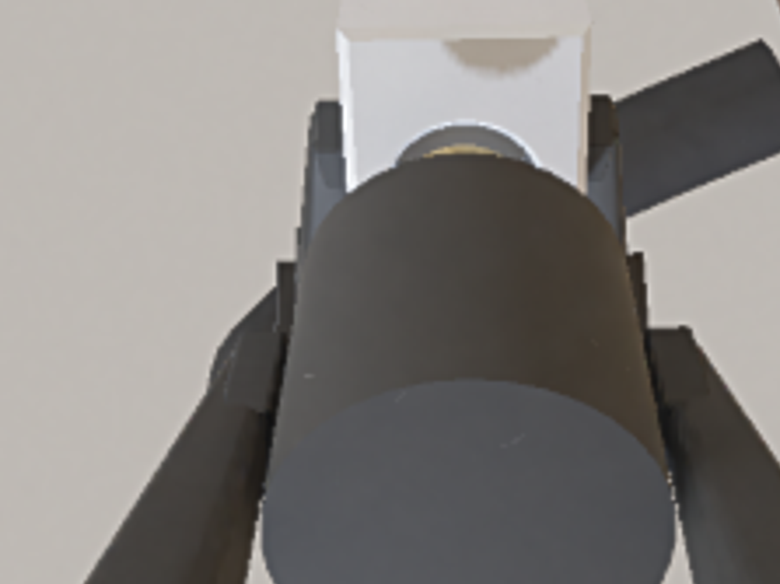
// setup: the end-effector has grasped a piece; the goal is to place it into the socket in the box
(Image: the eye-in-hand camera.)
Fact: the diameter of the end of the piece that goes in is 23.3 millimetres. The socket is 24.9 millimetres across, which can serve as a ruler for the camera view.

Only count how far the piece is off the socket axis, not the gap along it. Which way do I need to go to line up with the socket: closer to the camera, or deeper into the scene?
Deeper into the scene.
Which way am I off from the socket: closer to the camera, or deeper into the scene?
Closer to the camera.
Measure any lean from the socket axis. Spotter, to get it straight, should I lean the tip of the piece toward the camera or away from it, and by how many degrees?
Away from the camera, 2°
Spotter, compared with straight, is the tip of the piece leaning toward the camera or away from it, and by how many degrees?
Toward the camera, 2°
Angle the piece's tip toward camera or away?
away
